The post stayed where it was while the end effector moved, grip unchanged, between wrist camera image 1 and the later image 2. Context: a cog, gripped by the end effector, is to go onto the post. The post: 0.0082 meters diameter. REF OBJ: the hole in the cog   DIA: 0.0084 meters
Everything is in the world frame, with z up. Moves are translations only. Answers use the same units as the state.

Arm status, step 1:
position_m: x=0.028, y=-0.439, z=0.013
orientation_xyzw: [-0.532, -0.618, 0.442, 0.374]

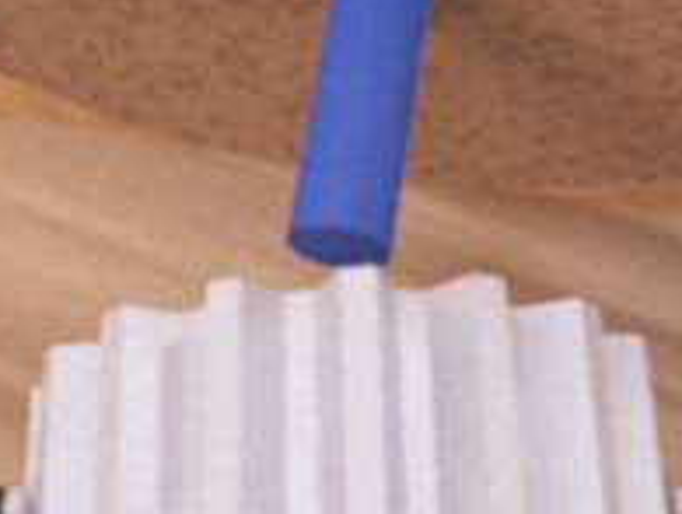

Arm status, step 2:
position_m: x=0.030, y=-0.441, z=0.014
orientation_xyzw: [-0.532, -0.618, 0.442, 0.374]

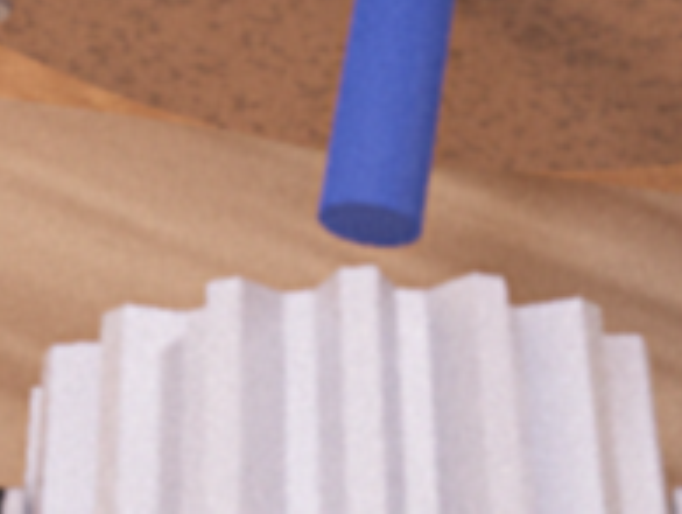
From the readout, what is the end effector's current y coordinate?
-0.441 m
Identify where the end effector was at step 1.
x=0.028, y=-0.439, z=0.013
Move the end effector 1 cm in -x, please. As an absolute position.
x=0.020, y=-0.441, z=0.014
